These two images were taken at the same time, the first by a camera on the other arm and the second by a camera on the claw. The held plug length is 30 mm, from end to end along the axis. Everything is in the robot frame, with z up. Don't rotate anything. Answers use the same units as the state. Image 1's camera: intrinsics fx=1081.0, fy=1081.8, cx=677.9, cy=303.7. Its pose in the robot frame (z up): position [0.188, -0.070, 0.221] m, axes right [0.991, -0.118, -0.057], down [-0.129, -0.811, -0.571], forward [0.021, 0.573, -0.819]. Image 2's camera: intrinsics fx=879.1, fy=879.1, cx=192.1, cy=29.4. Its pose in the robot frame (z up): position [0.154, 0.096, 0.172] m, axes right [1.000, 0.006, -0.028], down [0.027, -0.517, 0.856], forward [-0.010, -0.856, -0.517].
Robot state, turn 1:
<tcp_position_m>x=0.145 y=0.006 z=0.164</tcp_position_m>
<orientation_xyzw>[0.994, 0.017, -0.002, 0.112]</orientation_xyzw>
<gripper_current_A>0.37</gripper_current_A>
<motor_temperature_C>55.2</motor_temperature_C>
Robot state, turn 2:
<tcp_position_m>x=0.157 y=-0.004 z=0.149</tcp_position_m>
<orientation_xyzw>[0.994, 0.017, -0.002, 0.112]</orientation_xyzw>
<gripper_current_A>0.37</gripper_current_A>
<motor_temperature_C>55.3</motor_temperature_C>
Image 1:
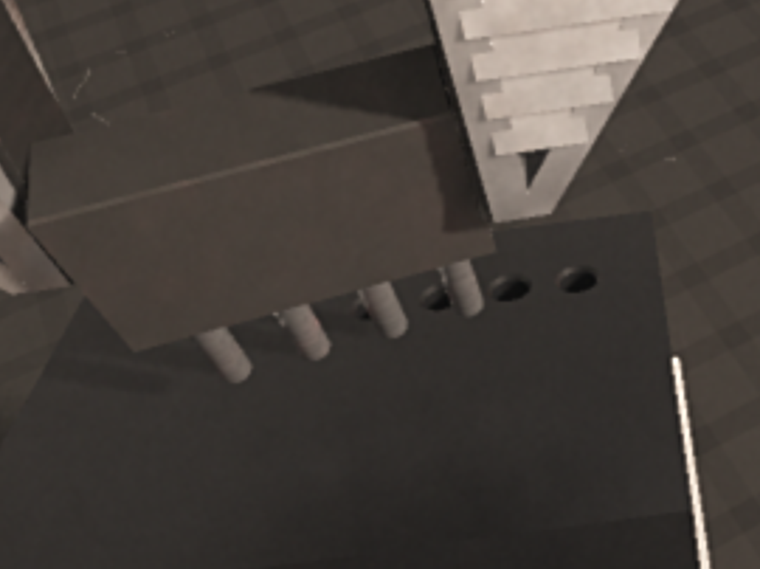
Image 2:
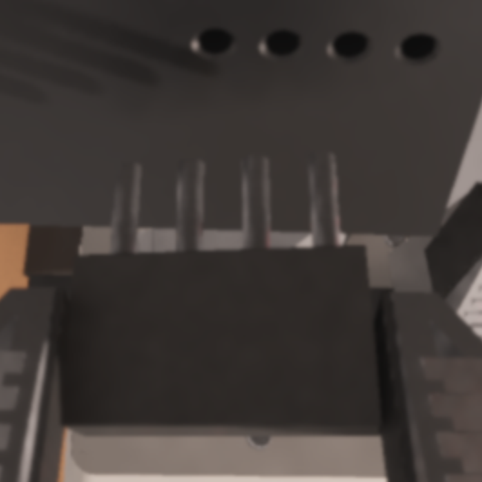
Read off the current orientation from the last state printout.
[0.994, 0.017, -0.002, 0.112]
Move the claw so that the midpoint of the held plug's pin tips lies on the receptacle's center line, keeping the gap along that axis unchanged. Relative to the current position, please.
x=0.011 y=0.013 z=-0.004
